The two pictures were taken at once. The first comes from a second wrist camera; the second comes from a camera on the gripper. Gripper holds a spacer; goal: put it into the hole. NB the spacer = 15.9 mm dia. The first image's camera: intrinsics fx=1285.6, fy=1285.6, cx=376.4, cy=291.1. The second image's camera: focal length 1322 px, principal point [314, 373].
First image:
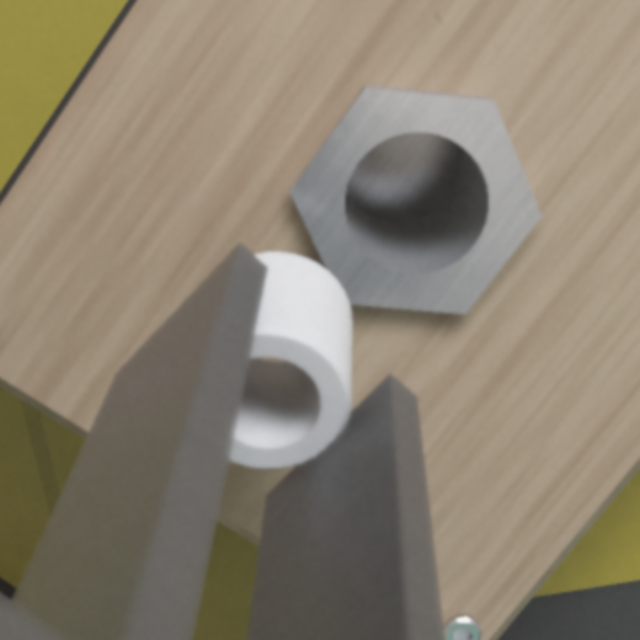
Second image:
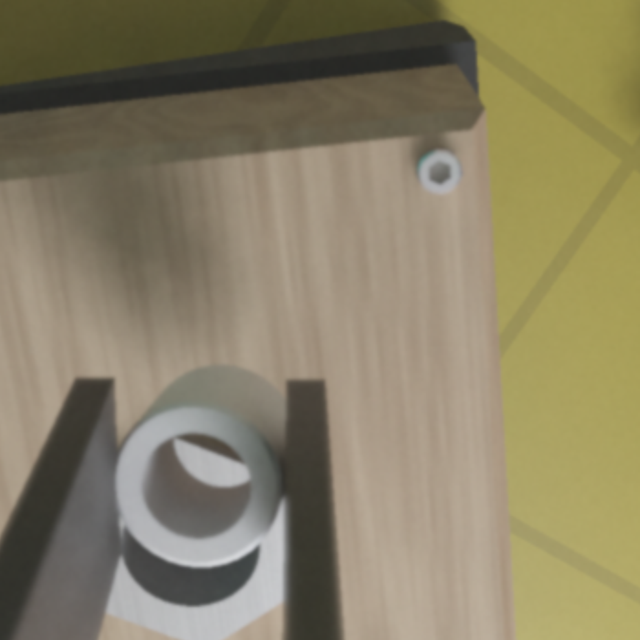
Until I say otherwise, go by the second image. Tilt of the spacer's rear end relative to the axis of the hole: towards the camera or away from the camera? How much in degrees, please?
Towards, 9°
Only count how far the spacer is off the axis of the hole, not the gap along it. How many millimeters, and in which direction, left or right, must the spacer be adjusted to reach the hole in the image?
1.9 mm, left
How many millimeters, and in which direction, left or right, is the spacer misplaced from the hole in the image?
1.9 mm, right
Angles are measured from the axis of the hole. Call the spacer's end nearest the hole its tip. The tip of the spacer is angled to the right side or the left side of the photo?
It is angled to the right side.
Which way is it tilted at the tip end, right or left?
right
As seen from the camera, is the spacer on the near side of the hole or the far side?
near
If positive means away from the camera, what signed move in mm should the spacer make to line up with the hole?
+18.7 mm
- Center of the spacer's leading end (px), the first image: [276, 320]
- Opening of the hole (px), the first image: [417, 204]
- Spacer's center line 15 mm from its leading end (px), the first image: [268, 395]
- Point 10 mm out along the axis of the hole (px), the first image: [425, 225]
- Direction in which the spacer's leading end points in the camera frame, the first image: [-0.01, -0.46, 0.89]
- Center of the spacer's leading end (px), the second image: [222, 439]
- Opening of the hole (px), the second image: [190, 547]
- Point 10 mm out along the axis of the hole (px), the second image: [183, 593]
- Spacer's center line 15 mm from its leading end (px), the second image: [198, 482]
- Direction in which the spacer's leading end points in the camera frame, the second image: [0.08, -0.22, 0.97]
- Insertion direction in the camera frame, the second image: [-0.01, -0.38, 0.92]
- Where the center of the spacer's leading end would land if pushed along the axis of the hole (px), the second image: [227, 403]
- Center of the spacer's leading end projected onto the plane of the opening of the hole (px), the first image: [277, 295]
